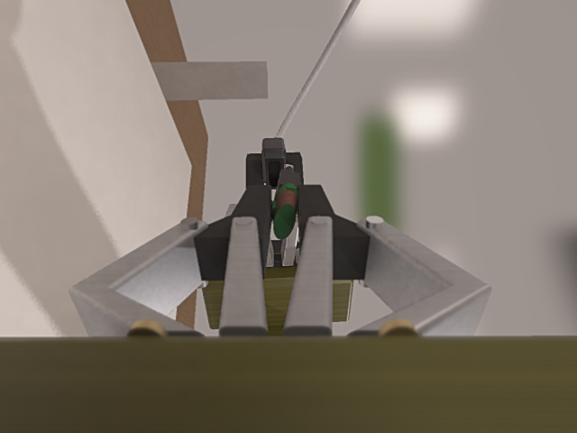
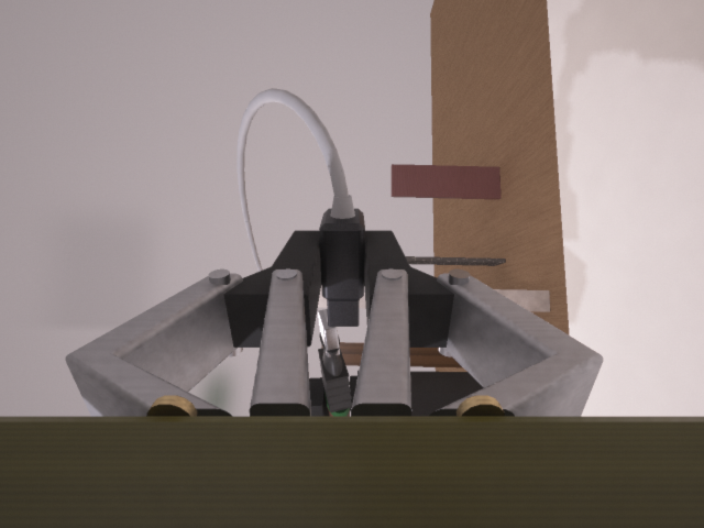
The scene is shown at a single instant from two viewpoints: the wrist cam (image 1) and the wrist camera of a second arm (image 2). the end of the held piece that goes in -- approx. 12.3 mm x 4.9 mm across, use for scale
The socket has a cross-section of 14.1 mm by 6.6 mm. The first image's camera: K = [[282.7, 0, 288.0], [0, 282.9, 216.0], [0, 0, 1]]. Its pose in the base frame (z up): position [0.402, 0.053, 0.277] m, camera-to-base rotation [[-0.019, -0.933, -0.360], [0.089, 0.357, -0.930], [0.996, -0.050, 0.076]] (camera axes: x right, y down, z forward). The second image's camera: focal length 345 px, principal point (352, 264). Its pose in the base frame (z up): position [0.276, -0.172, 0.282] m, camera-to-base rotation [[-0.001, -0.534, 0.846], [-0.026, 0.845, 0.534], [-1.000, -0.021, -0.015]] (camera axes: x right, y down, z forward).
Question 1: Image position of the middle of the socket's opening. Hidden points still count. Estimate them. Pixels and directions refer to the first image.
(274, 174)
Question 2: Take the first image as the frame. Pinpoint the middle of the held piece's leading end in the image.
(286, 175)
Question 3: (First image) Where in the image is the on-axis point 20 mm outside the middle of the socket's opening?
(275, 190)
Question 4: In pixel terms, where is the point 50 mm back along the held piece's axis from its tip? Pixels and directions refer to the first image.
(284, 219)
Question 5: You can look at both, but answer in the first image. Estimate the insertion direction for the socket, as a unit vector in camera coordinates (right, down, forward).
[-0.07, -0.50, 0.87]
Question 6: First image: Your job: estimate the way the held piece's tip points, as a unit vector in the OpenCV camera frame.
[0.01, -0.45, 0.89]
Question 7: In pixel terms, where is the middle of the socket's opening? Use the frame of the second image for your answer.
(343, 313)
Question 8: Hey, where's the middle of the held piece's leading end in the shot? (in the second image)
(327, 318)
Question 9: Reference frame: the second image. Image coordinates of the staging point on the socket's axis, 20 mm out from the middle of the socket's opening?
(344, 359)
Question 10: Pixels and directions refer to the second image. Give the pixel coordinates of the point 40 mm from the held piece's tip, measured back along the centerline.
(337, 399)
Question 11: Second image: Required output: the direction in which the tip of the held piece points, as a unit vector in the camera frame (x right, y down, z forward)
[-0.07, -0.89, -0.45]
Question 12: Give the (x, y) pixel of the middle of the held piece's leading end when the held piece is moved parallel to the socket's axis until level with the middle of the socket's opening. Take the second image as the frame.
(326, 313)
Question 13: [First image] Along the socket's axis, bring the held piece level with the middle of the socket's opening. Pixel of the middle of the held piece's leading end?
(286, 174)
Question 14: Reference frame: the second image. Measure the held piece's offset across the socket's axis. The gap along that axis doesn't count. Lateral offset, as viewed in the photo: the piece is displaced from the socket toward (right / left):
Left
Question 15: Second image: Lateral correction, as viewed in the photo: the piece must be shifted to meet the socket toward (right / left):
Right
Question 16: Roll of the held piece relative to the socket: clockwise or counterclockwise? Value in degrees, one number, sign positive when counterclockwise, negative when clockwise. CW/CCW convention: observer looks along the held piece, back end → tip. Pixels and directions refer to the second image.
-14
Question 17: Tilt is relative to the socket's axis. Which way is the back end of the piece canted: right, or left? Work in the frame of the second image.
It's canted right.
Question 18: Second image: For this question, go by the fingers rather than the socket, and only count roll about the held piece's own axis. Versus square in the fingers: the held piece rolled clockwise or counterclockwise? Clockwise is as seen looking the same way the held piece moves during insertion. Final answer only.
clockwise
